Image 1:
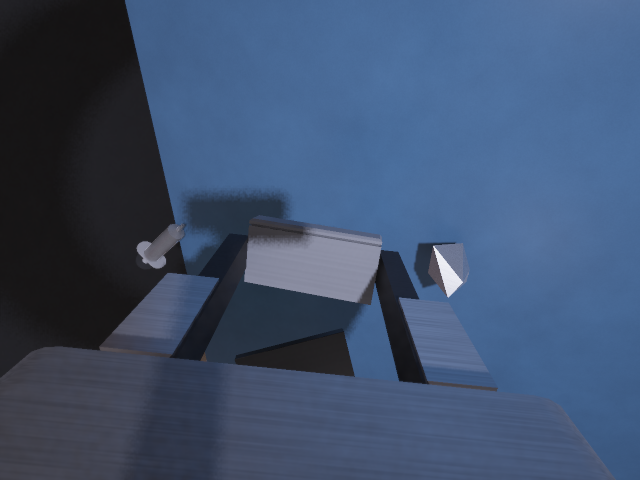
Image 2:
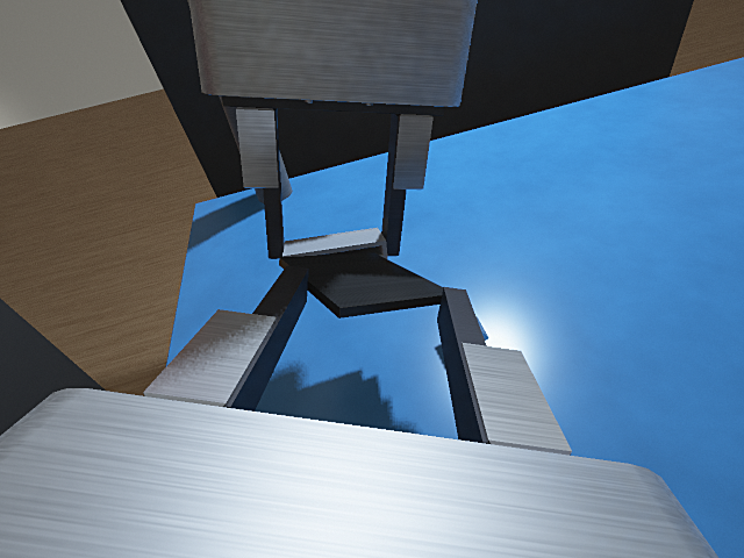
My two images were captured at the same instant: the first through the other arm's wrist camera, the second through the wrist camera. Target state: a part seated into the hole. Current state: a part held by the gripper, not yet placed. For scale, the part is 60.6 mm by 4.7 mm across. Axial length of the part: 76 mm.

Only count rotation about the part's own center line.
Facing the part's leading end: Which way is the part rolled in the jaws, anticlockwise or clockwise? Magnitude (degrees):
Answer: 2 deg clockwise

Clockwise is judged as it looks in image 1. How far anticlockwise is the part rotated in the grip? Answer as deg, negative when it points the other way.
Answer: -2

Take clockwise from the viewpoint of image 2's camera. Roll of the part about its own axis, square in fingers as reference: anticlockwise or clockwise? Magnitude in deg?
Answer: 2 deg anticlockwise

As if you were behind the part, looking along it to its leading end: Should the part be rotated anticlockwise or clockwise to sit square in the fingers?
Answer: clockwise
